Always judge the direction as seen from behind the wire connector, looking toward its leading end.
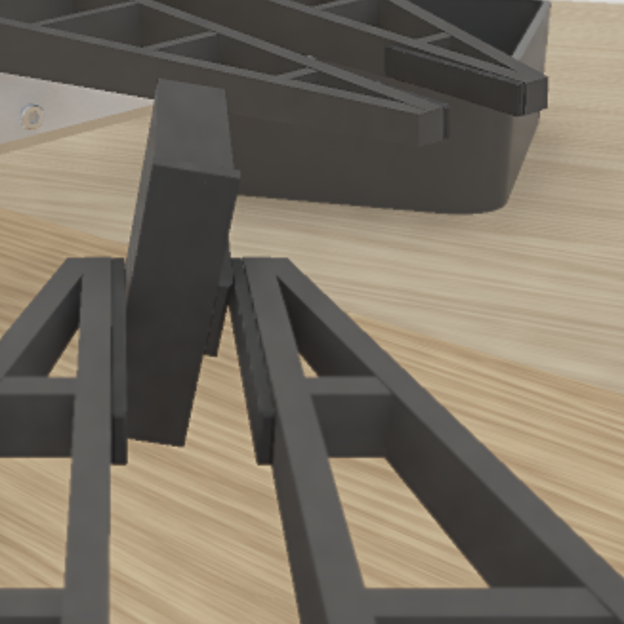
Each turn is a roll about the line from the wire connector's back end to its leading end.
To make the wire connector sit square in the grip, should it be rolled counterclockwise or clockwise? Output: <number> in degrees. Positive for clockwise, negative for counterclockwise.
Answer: -9

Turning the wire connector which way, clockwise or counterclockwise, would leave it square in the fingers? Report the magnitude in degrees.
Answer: counterclockwise, 9 degrees
